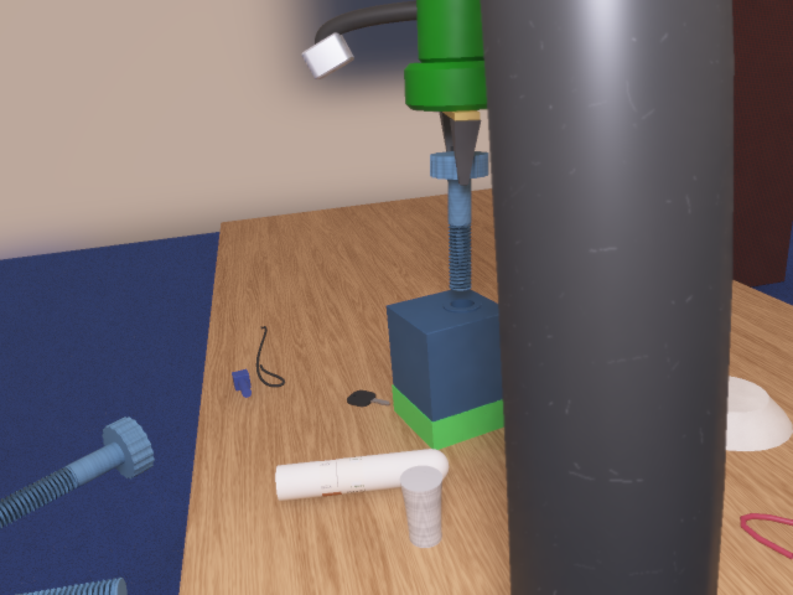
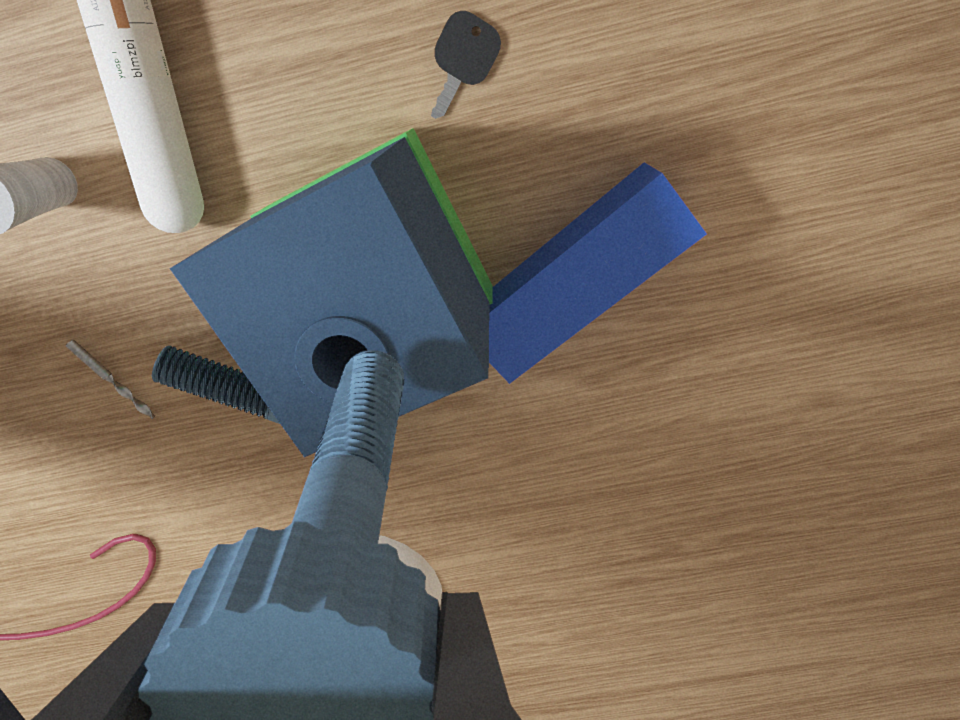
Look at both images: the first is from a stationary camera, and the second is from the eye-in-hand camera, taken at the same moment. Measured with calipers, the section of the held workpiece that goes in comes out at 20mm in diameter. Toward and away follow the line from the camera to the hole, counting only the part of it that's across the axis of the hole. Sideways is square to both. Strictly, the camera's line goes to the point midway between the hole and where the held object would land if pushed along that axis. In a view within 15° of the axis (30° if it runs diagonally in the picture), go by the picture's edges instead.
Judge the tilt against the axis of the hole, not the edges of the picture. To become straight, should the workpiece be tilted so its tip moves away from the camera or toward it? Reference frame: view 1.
It should be tilted so its tip moves away from the camera.
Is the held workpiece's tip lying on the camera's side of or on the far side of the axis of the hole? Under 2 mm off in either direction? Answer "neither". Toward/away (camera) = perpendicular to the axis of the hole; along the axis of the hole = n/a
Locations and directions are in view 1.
far side
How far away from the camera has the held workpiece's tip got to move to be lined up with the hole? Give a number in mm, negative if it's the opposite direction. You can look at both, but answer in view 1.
-13
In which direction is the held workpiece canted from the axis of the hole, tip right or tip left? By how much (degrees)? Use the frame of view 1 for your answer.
2° left
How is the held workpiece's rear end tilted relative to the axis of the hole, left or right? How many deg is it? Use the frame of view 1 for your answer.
2° right
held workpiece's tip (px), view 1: [460, 287]
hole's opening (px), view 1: [462, 303]
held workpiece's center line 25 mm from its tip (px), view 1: [460, 259]
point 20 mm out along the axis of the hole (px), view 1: [461, 281]
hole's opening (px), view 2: [342, 363]
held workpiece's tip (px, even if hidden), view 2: [374, 375]
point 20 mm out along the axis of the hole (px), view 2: [328, 390]
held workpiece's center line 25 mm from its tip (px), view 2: [364, 417]
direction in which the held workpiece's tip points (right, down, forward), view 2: [-0.03, -0.45, 0.89]
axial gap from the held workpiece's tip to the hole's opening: 10 mm
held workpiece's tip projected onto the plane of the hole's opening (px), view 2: [379, 363]
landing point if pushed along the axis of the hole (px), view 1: [460, 298]
